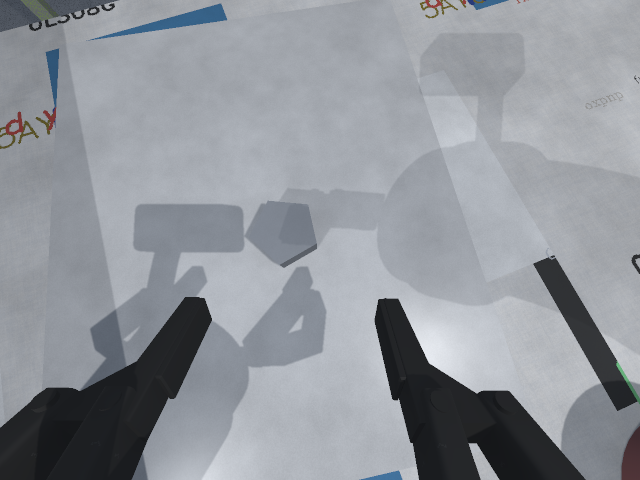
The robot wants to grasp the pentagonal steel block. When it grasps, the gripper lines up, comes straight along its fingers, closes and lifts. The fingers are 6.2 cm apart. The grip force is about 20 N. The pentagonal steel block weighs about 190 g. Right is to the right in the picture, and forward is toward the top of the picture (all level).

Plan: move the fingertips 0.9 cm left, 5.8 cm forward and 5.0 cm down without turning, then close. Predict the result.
The fingers miss it, and close on air.

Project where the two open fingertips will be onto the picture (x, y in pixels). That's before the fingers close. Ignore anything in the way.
(239, 208) and (337, 208)

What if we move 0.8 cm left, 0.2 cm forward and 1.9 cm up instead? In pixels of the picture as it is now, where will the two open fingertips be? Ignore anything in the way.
(155, 303) and (364, 305)

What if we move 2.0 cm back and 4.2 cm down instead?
(241, 343) and (359, 344)

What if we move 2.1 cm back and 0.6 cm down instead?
(211, 365) and (374, 366)

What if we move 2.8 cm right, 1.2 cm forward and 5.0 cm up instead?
(244, 256) and (591, 259)

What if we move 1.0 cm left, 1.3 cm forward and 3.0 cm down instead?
(218, 278) and (341, 279)

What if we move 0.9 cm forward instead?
(211, 283) and (374, 284)

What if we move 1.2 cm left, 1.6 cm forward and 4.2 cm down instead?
(223, 273) and (334, 273)

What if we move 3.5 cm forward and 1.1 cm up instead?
(205, 208) and (377, 209)
